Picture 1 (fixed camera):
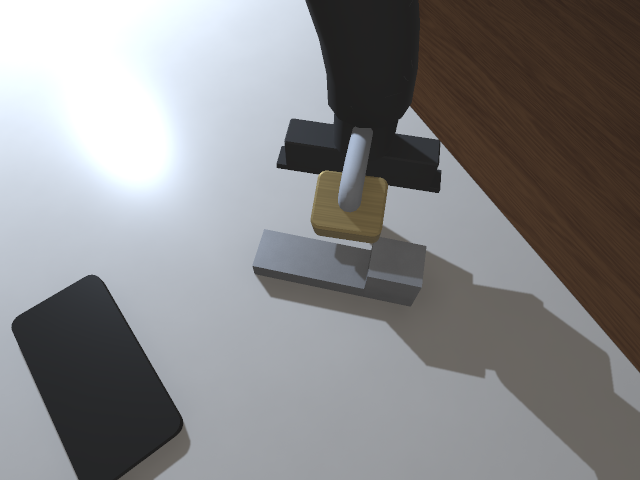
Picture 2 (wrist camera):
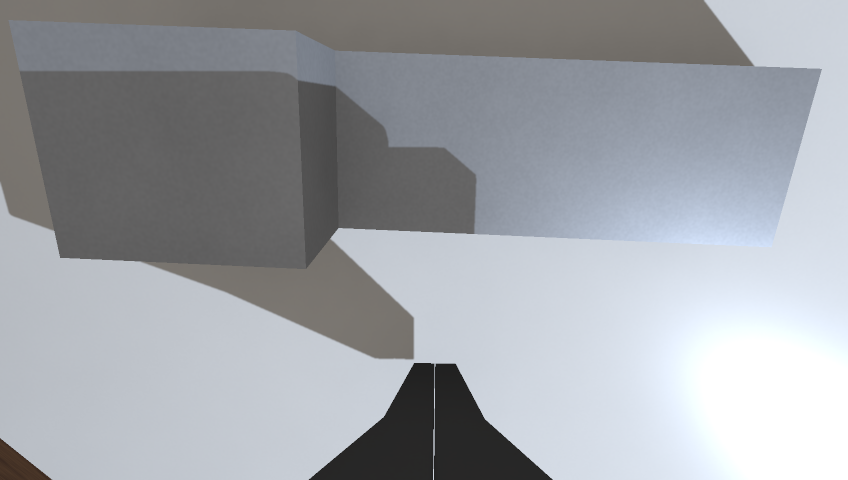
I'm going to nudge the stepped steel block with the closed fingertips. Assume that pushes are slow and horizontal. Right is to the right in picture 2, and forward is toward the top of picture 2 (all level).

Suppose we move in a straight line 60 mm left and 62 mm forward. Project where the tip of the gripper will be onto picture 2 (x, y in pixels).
(179, 148)

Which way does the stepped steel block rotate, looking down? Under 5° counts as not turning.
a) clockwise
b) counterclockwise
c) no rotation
a

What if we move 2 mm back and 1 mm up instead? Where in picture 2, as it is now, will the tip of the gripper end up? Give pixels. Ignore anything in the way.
(434, 392)

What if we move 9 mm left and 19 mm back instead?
(403, 438)

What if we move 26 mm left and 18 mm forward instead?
(333, 321)
